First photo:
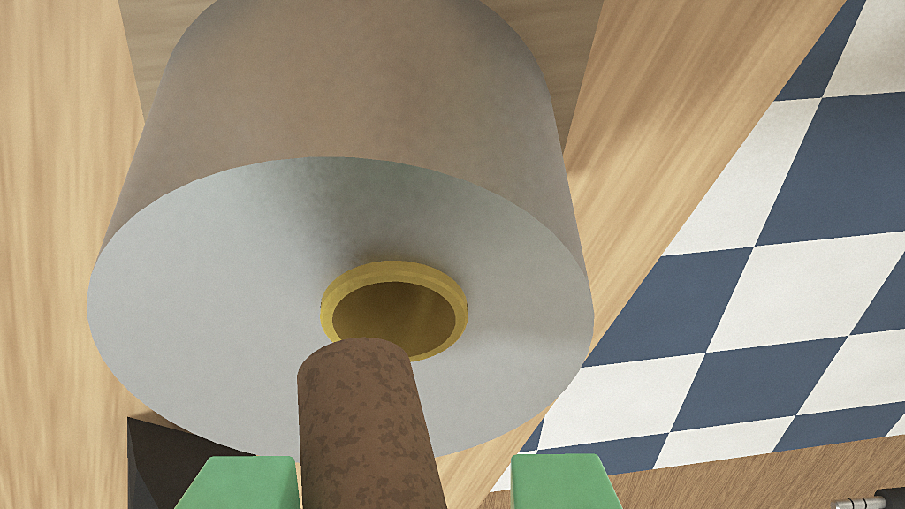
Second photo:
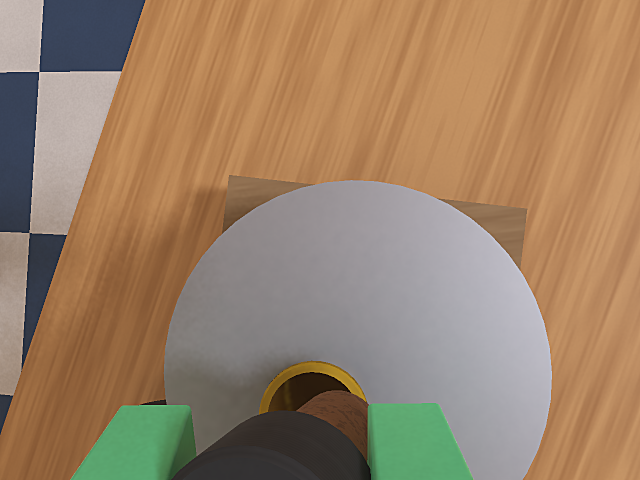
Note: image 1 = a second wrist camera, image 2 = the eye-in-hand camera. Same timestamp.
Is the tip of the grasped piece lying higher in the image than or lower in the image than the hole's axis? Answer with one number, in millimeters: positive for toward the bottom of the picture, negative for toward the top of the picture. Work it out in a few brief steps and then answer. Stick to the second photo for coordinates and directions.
Tip at (338, 433), hole at (313, 418)
Gap along the axis ≈ 8.8 mm
Pushed straight in, it lands at (340, 421)
Its miss has a component of 1.9 px toward the bottom of the picture
Scale that way ≈ 5.32 px/mm
Offset = 1.9 / 5.32 = 0.4 mm
Answer: 0.4

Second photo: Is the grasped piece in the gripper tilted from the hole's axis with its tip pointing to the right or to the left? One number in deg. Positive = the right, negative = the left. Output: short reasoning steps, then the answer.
Tip at (338, 433)
20 mm back along its center line: (310, 472)
If it were straight, that would be at (332, 472)
The difference has a component of 22.4 px to the left
At about 6.88 px/mm, that's 22.4 / 6.88 = 3.3 mm
Its tail end leans asin(3.3 / 20) = 9° that way, so its tip points to the right
Answer: 9

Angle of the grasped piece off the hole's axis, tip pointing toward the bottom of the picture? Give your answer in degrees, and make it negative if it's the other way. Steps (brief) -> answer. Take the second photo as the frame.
Tip at (338, 433)
20 mm back along its center line: (310, 472)
If it were straight, that would be at (332, 472)
The difference has a component of 2.0 px toward the bottom of the picture
At about 6.94 px/mm, that's 2.0 / 6.94 = 0.3 mm
Its tail end leans asin(0.3 / 20) = 1° that way, so its tip points toward the top of the picture
Answer: -1
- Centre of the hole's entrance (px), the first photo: (394, 322)
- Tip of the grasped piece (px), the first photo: (354, 373)
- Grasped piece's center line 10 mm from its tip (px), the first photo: (364, 437)
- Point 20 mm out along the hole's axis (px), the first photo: (392, 448)
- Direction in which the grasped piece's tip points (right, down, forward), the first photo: [-0.20, -0.70, 0.68]
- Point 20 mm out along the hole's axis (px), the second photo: (302, 450)
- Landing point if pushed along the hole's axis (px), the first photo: (357, 321)
